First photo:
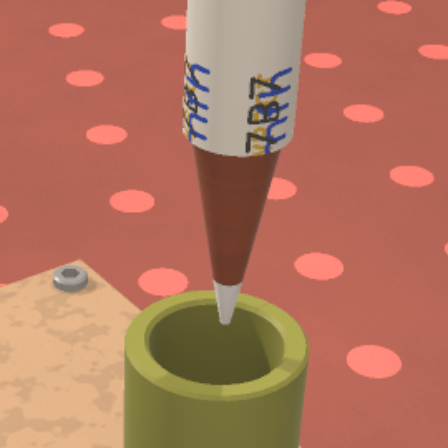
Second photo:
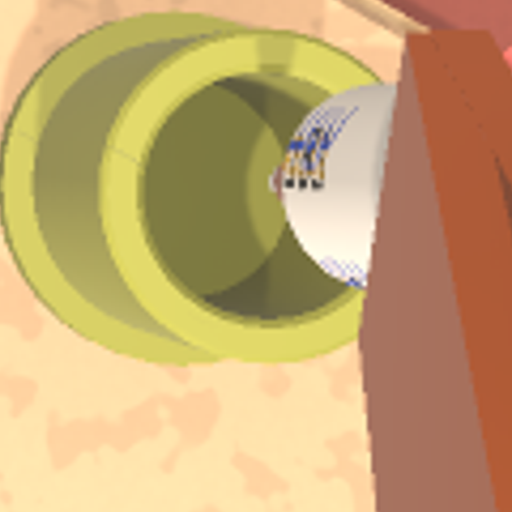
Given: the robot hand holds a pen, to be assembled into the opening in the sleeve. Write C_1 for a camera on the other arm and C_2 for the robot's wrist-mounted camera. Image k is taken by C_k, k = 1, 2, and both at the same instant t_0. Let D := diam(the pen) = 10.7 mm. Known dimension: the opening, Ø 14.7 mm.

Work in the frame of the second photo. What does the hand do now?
It's lined up and straight, so slide it straight in.
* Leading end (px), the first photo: (225, 321)
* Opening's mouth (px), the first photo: (216, 339)
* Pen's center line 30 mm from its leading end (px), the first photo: (242, 60)
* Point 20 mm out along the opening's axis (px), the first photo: (226, 177)
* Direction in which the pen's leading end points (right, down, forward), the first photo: [0.00, 0.82, 0.57]
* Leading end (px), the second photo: (277, 181)
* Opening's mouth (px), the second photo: (267, 195)
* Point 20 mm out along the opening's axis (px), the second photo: (357, 202)
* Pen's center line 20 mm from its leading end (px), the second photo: (371, 186)
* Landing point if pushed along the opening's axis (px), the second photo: (266, 181)
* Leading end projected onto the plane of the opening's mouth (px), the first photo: (223, 341)
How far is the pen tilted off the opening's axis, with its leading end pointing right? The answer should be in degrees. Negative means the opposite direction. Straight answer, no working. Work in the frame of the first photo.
0
